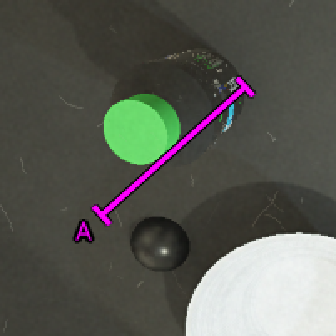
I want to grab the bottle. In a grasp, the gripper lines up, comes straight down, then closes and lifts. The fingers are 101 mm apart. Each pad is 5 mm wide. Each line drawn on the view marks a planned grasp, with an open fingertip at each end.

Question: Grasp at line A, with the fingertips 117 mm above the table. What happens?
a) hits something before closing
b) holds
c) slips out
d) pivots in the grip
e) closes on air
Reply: c
